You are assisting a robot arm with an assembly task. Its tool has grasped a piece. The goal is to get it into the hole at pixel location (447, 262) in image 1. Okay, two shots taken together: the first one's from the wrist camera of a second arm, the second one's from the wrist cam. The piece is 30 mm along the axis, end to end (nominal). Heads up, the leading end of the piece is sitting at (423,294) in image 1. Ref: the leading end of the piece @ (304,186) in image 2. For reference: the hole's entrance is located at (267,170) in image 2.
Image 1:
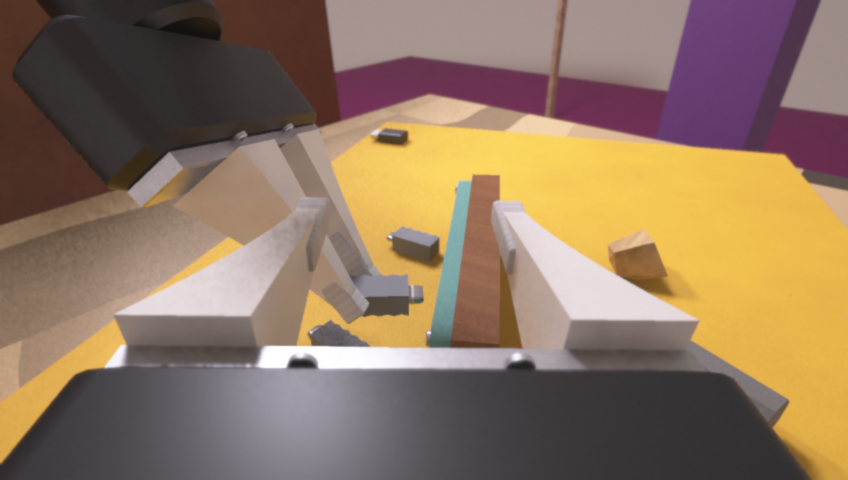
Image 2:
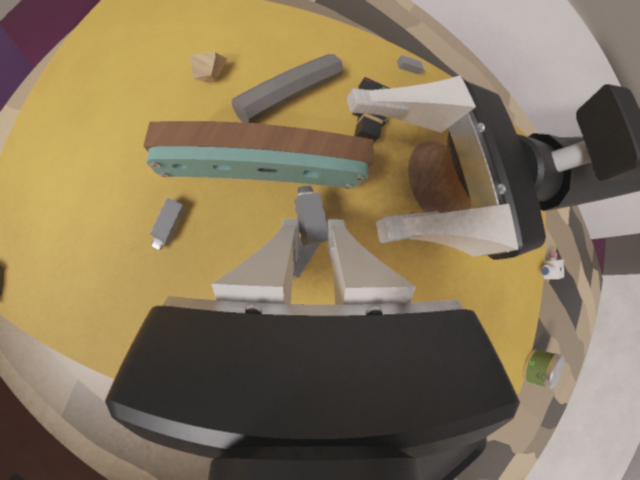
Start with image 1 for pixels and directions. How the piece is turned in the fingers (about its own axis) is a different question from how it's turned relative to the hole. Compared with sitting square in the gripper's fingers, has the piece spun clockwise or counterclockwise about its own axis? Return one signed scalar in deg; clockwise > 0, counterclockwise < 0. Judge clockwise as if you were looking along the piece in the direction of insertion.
19

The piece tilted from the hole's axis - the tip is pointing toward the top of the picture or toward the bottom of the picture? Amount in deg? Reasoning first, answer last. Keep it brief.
Tip at (423,294)
20 mm back along its center line: (370,295)
If it were straight, that would be at (372,290)
The difference has a component of 4.5 px toward the bottom of the picture
At about 2.63 px/mm, that's 4.5 / 2.63 = 1.7 mm
Its tail end leans asin(1.7 / 20) = 5° that way, so its tip points toward the top of the picture
So: Up, 5°

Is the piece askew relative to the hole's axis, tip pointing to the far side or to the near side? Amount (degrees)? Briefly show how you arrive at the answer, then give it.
Tip at (423,294)
20 mm back along its center line: (370,295)
If it were straight, that would be at (372,290)
The difference has a component of 2.6 px to the near side
At about 0.66 px/mm, that's 2.6 / 0.66 = 3.9 mm
Its tail end leans asin(3.9 / 20) = 11° that way, so its tip points to the far side
So: Far side, 11°

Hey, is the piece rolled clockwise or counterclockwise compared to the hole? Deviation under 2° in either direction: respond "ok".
Clockwise

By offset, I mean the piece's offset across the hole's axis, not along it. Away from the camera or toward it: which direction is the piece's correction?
Away from the camera.

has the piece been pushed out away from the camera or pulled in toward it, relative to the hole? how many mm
pulled in toward the camera, 15.5 mm

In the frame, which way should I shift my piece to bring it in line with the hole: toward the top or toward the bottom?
top

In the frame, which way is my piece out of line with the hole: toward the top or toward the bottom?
bottom

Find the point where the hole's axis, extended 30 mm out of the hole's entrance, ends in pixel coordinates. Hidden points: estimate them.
(377,258)

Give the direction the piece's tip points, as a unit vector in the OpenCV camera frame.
[1.00, -0.02, 0.06]

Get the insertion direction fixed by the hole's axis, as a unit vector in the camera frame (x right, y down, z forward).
[0.99, 0.05, -0.14]

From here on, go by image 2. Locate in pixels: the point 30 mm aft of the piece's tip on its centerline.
(315,242)

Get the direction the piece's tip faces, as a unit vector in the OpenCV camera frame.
[-0.20, -0.98, 0.09]

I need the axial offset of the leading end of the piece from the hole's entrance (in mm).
7.2 mm

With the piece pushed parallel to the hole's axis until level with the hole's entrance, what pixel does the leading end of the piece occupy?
(304,174)

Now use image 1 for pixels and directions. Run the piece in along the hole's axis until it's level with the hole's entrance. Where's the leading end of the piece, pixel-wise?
(441,295)

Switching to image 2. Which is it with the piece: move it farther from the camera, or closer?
Move it closer to the camera, 3.7 mm.

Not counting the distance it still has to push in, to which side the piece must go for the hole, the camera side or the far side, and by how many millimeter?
To the camera side, 3.7 mm.
